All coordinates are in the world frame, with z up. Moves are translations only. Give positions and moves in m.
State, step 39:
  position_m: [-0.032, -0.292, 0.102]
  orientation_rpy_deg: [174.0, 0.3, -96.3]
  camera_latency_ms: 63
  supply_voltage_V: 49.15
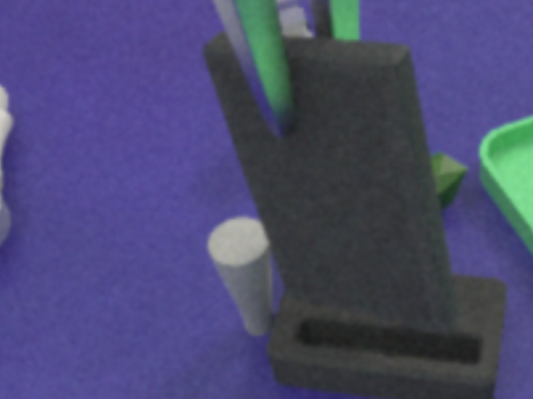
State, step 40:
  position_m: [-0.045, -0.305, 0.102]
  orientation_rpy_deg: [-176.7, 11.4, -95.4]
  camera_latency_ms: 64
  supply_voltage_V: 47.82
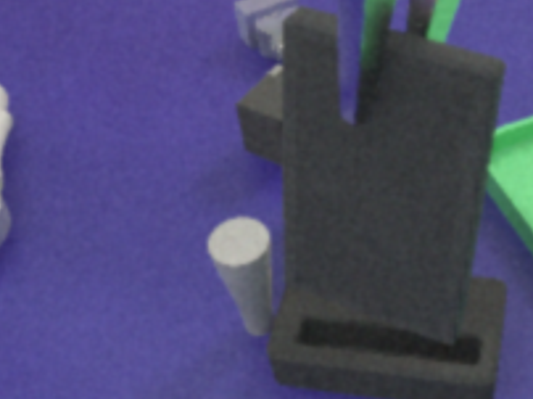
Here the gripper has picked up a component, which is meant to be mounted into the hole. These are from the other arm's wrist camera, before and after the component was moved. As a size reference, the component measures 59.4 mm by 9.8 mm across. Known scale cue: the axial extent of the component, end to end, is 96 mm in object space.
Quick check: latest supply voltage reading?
47.82 V
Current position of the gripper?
[-0.045, -0.305, 0.102]
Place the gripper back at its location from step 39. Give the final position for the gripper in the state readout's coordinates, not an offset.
[-0.032, -0.292, 0.102]
